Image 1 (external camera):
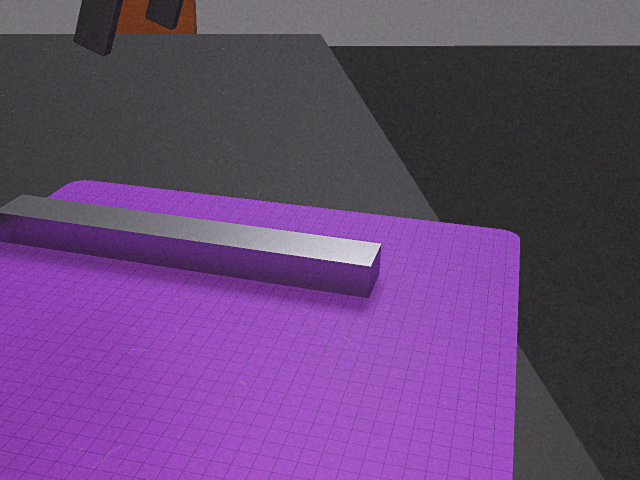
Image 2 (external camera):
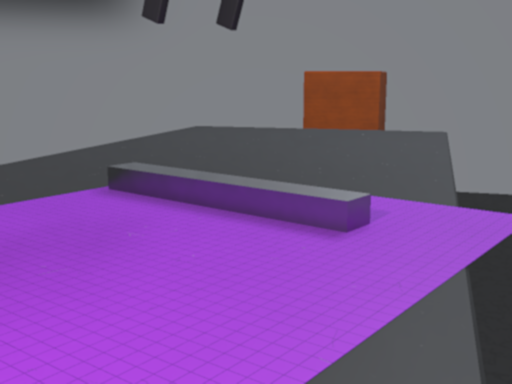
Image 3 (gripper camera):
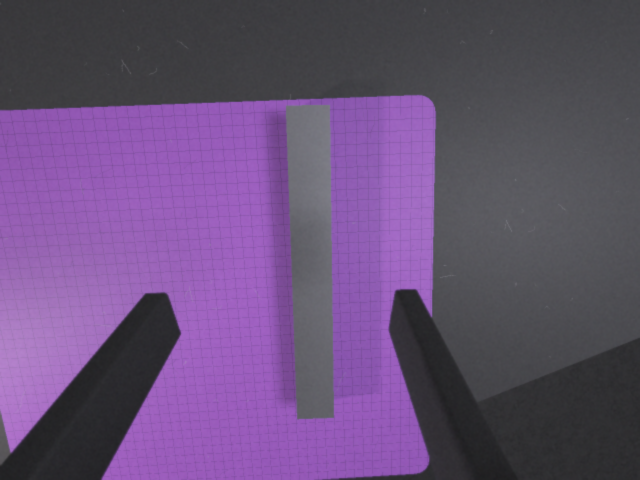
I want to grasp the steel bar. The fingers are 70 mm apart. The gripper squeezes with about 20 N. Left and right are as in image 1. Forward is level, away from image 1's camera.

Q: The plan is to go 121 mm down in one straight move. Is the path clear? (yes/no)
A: yes
